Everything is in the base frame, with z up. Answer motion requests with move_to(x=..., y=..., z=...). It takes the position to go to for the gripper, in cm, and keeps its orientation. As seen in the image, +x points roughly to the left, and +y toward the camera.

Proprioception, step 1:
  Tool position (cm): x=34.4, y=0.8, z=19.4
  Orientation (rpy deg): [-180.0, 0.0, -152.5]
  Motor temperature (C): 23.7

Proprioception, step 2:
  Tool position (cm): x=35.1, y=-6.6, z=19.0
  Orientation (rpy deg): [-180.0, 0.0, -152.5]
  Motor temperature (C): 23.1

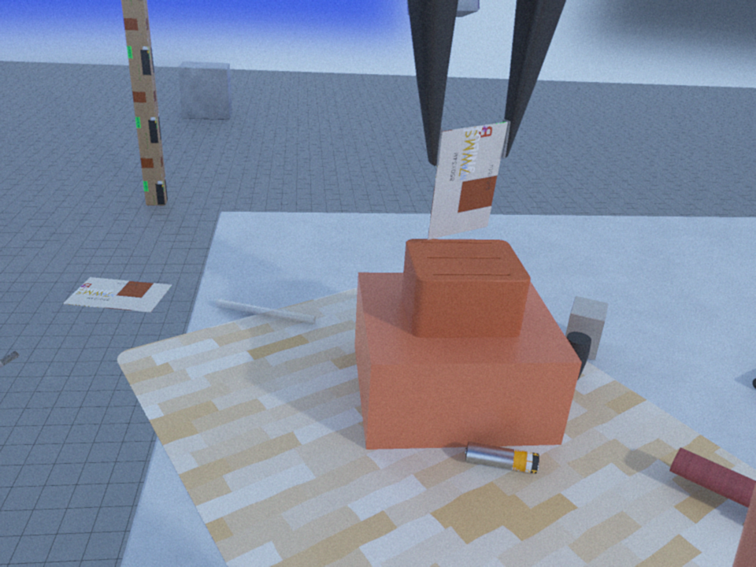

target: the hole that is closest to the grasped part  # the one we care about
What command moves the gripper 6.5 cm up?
move_to(x=35.1, y=-6.6, z=25.5)
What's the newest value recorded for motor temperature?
23.1 C
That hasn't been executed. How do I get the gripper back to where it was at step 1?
move_to(x=34.4, y=0.8, z=19.4)
